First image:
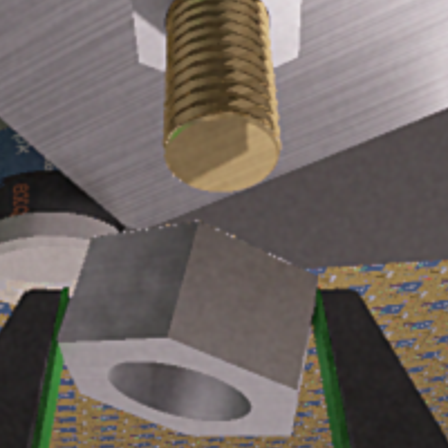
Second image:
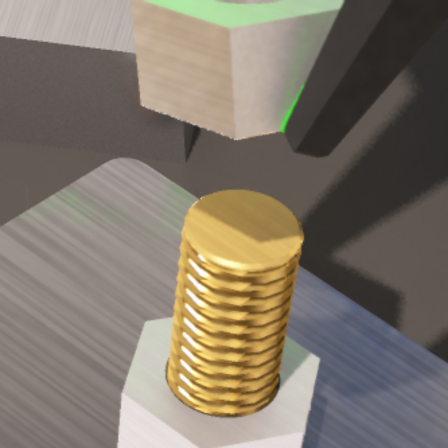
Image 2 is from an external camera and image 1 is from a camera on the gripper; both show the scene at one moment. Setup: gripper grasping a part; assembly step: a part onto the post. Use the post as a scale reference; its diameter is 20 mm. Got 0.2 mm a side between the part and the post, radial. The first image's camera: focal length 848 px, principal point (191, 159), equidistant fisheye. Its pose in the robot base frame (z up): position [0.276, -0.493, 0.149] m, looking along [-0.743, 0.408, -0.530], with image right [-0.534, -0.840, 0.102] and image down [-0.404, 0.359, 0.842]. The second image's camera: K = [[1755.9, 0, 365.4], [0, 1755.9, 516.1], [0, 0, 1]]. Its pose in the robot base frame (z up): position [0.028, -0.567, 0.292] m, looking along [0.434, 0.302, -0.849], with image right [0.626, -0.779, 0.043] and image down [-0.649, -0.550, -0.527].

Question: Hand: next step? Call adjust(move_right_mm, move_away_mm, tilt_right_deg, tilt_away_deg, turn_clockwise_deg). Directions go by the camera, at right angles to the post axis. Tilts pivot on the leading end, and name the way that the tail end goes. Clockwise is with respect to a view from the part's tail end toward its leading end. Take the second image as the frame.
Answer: adjust(0.9, -2.7, 10, -11, 0)
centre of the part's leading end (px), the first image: (206, 287)
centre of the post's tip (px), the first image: (221, 157)
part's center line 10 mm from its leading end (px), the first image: (190, 348)
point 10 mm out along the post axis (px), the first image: (223, 204)
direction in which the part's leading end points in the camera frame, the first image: [0.23, -0.79, 0.57]
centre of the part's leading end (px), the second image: (257, 85)
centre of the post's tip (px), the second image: (244, 226)
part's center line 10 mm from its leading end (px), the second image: (255, 22)
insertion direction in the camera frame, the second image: [-0.16, 0.64, 0.75]
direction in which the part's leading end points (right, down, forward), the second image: [0.01, 0.78, 0.63]
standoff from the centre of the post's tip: 25.5 mm
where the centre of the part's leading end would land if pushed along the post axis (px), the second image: (240, 214)
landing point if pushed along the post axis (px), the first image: (204, 156)
